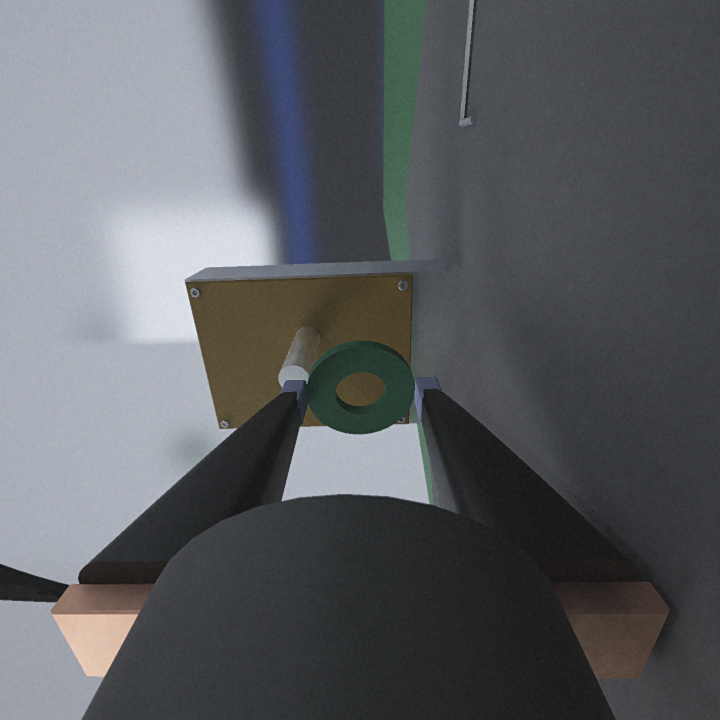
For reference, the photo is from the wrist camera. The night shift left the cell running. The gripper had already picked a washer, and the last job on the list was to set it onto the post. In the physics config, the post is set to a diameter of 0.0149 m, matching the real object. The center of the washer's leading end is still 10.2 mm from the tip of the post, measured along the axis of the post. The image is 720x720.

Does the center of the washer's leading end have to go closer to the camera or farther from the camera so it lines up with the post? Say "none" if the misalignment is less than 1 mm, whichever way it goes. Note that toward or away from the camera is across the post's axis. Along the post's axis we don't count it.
farther
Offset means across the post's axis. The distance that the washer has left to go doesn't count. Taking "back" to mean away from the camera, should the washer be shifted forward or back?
back
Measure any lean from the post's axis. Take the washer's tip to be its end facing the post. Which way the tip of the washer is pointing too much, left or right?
It points too much to the left.
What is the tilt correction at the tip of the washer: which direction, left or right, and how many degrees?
Right, 4.5°
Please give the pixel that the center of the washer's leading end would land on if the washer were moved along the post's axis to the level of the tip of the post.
[360, 375]
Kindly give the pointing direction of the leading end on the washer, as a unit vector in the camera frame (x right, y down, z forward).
[-0.05, -0.52, 0.85]
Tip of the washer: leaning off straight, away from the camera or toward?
Toward
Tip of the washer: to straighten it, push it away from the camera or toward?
Away
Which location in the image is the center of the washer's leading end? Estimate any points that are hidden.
[360, 386]
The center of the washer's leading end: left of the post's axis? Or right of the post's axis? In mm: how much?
30.7 mm right
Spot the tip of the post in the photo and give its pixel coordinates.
[293, 379]
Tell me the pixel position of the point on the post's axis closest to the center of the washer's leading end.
[290, 390]
